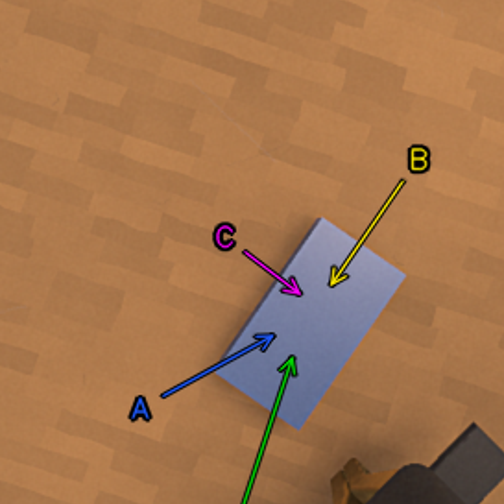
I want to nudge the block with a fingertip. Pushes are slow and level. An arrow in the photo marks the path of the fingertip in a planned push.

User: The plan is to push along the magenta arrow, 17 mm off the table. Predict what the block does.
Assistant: It slides, and turns clockwise by about 10° (seen from above).
